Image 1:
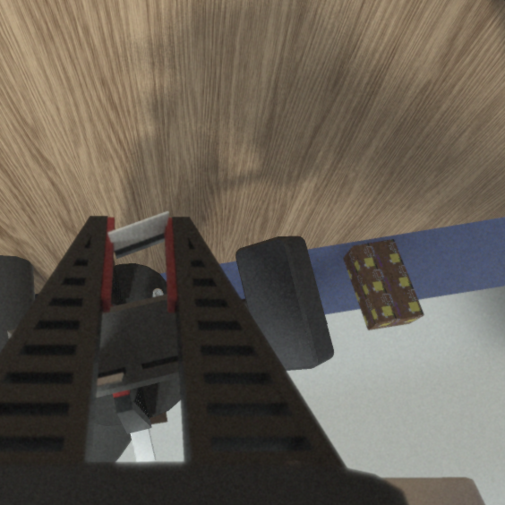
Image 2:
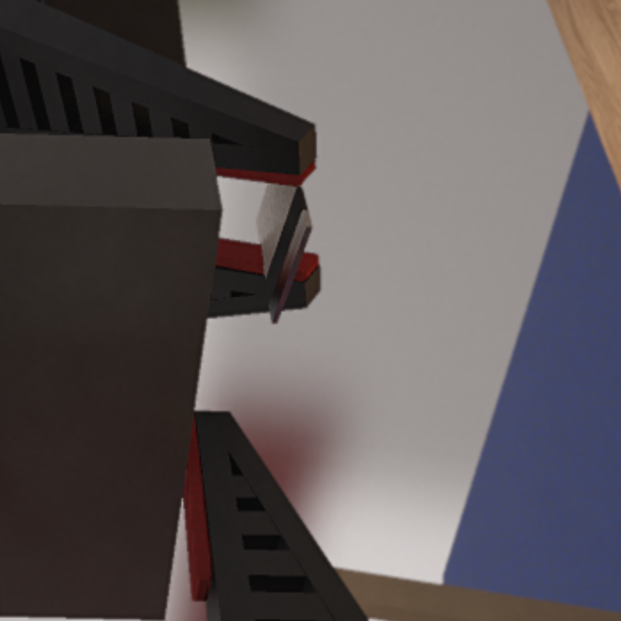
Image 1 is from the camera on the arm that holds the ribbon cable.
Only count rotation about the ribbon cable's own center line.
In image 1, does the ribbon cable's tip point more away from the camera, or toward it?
away
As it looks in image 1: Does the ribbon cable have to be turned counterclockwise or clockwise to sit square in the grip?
clockwise
